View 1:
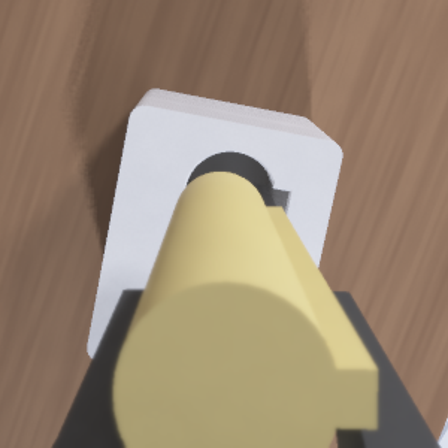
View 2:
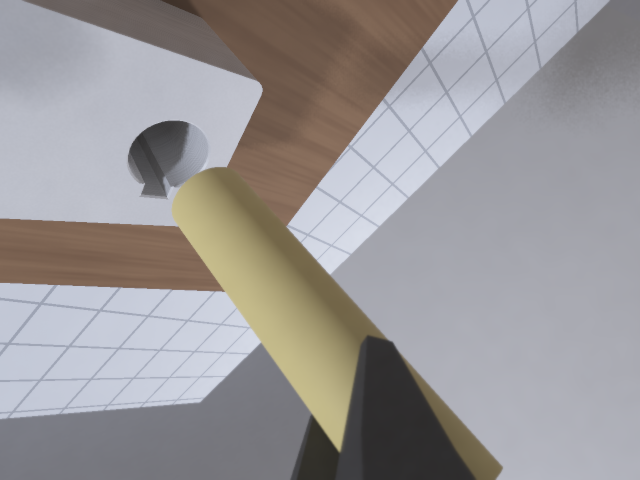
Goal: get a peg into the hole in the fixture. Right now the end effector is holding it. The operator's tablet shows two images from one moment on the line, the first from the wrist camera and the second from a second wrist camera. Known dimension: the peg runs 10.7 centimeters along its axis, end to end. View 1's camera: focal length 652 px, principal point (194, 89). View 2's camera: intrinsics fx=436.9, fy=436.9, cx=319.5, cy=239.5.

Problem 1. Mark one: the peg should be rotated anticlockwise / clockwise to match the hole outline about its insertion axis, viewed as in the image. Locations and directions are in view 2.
clockwise
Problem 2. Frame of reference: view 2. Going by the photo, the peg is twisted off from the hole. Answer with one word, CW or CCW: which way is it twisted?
CCW
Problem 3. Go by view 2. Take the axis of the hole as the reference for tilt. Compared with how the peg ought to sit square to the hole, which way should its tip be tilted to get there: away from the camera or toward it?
Away from the camera
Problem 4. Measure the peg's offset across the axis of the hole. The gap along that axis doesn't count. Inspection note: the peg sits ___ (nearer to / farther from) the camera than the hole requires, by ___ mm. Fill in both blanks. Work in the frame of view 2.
Nearer to, 2.4 mm
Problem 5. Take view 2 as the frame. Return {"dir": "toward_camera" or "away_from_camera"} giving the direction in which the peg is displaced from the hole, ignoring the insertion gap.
{"dir": "toward_camera"}
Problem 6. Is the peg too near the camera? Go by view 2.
Yes
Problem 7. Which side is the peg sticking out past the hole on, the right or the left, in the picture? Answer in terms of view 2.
right
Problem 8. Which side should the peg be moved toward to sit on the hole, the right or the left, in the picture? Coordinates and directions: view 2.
left
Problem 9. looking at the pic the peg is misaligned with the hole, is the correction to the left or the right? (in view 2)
to the left
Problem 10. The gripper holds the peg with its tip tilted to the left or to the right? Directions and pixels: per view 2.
The tip is tilted to the left.
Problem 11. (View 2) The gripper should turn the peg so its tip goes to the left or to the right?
So the tip goes to the right.
